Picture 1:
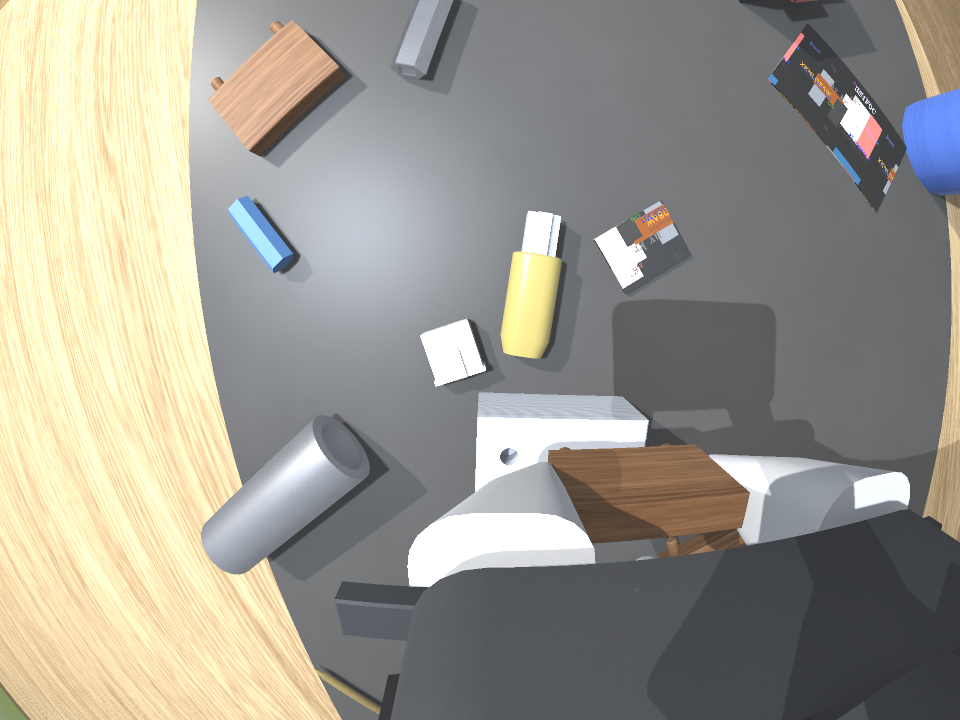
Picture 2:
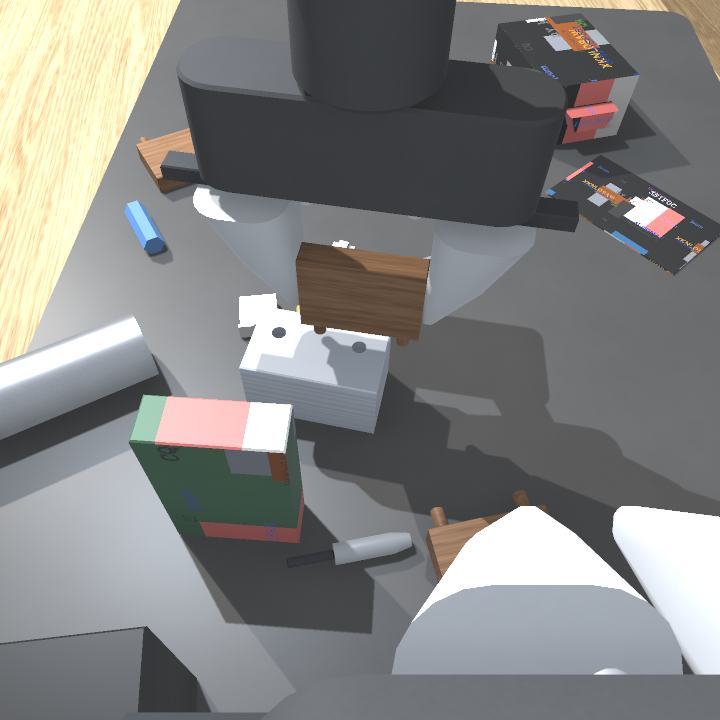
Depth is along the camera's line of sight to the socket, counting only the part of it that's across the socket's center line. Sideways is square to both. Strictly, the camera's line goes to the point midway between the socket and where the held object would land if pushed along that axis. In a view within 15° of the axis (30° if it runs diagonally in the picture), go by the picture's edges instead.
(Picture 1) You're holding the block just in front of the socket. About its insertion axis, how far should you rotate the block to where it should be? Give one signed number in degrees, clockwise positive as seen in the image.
+2°

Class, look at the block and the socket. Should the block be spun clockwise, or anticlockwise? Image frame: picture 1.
clockwise

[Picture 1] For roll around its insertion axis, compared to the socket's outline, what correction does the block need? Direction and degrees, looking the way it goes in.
Clockwise 2°

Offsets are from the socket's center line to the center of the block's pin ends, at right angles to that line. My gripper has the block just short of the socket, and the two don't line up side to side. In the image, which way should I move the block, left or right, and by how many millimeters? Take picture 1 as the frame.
Left, 16 mm

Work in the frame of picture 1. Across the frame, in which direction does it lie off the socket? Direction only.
right
